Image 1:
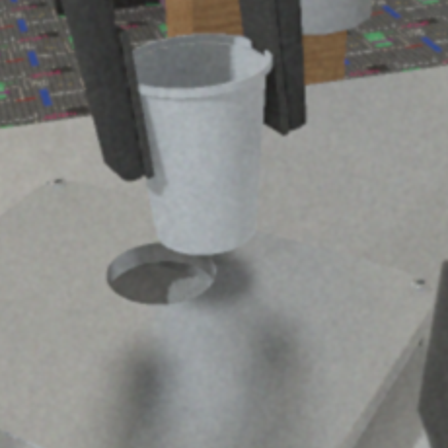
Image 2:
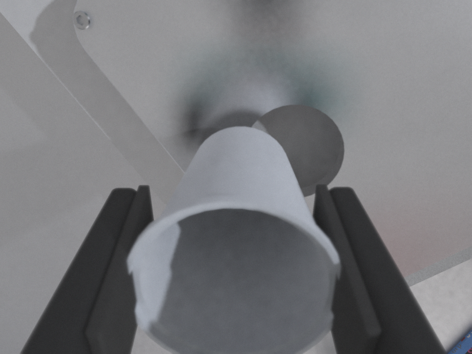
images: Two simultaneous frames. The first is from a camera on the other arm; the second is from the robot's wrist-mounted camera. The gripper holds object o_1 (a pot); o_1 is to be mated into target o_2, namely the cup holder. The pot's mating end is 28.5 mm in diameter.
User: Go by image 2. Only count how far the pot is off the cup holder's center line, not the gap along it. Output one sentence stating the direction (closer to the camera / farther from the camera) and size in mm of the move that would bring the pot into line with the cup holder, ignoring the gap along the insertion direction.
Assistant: Move it 1.9 mm closer to the camera.
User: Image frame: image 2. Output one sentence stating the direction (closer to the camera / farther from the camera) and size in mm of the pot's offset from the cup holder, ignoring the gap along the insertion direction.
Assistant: The pot is 1.9 mm farther from the camera.
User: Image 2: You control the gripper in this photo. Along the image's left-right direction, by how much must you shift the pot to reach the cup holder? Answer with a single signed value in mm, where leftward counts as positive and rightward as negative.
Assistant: -16.0 mm
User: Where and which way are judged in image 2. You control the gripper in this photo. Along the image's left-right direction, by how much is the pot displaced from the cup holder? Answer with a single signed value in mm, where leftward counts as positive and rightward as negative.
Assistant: +16.0 mm
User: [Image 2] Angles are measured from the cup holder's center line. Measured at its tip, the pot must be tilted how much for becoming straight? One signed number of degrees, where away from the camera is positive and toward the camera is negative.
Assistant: +3.3°
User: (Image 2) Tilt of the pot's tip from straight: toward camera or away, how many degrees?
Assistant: Toward, 3.3°
